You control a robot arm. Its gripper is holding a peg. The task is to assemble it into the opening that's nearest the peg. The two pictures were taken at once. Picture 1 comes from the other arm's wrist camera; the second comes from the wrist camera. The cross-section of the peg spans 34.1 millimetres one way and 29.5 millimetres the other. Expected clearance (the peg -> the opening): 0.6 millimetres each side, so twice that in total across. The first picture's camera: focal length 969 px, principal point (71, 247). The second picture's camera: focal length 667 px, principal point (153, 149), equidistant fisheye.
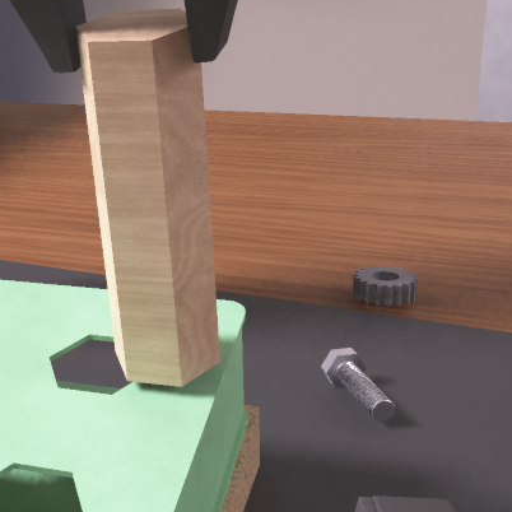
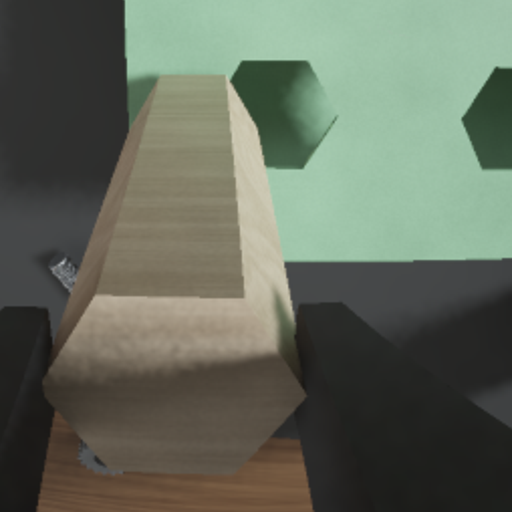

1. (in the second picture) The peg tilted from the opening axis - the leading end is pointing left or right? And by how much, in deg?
Left, 1 deg

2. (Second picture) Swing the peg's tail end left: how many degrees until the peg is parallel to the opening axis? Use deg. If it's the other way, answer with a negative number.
1

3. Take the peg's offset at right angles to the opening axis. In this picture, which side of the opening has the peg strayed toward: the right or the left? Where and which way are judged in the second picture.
It has strayed toward the left.

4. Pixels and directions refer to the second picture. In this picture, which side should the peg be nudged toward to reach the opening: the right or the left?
It should be nudged toward the right.

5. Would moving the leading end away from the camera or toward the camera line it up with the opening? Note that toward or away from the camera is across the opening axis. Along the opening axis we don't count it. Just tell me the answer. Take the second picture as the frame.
Toward

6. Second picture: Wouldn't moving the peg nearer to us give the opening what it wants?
Yes
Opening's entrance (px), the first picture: (100, 363)
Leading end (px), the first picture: (166, 356)
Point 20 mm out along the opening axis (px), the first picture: (94, 310)
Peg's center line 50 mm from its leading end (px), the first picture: (153, 214)
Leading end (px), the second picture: (193, 128)
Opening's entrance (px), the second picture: (273, 115)
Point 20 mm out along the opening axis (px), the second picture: (279, 140)
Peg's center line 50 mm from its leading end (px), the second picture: (187, 207)
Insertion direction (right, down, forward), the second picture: [0.10, -0.34, 0.93]
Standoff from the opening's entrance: 3.7 mm
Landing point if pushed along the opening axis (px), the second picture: (194, 124)
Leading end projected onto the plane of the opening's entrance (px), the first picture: (167, 366)

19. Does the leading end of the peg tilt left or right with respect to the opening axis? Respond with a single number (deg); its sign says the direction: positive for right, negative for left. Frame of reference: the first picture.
1

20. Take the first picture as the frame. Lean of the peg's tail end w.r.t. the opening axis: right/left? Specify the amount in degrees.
Left, 1 deg

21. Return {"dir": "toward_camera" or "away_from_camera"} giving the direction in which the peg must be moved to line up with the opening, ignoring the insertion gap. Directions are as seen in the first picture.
{"dir": "away_from_camera"}

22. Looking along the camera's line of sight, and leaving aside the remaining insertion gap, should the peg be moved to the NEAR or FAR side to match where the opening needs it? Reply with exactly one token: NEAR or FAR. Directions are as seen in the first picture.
FAR
